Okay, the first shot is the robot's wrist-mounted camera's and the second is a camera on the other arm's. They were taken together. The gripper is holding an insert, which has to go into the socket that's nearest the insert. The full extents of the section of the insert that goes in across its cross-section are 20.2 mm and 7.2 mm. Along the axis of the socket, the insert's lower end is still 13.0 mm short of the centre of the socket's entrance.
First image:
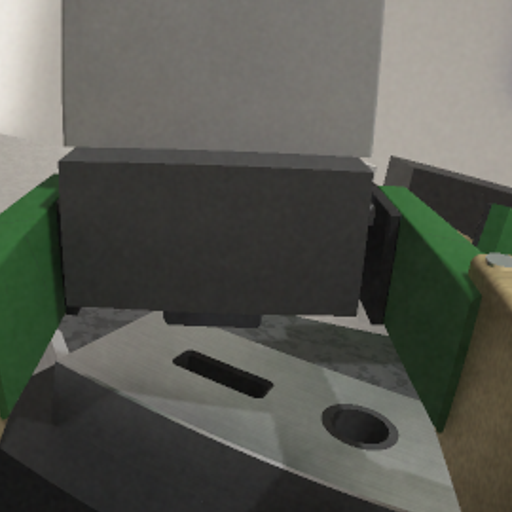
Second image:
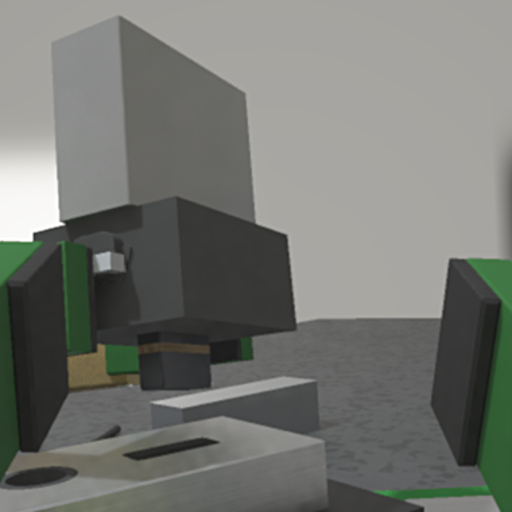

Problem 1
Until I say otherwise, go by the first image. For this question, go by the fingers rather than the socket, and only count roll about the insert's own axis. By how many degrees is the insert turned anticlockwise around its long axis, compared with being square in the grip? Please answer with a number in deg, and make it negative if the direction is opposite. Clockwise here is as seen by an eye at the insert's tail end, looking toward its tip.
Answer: 0
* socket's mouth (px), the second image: (172, 448)
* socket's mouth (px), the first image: (222, 373)

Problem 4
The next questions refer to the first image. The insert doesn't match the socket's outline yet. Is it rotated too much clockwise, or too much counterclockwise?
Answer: It's rotated too much counterclockwise.
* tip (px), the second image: (177, 389)
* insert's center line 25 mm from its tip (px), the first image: (216, 205)

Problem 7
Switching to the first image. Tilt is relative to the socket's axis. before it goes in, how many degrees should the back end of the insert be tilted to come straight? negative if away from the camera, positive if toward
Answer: -7°

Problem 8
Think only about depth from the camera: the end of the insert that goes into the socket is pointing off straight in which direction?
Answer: Away from the camera

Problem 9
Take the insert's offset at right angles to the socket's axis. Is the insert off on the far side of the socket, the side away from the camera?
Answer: No

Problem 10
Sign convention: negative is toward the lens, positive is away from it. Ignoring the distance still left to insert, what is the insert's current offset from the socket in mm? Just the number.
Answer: -1.1
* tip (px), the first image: (212, 318)
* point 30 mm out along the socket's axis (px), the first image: (251, 245)
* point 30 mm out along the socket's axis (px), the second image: (162, 320)

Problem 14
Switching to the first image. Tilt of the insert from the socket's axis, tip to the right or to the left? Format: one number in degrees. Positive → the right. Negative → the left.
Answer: 9

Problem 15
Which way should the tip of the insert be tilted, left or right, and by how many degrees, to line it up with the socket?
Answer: Left, 9 degrees
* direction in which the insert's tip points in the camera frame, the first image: [-0.04, 0.94, 0.35]
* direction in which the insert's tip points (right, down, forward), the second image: [0.08, 0.99, -0.13]
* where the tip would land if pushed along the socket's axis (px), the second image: (181, 443)
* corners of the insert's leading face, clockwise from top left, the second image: (140, 391), (164, 388), (211, 388), (189, 390)
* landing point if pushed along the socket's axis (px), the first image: (201, 370)
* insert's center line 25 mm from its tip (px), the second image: (170, 286)

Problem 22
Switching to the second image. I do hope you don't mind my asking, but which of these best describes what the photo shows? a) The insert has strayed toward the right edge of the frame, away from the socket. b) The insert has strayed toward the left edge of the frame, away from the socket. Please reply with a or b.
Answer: a

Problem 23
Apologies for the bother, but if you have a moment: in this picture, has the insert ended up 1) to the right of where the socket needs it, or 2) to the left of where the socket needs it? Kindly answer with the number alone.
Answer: 1
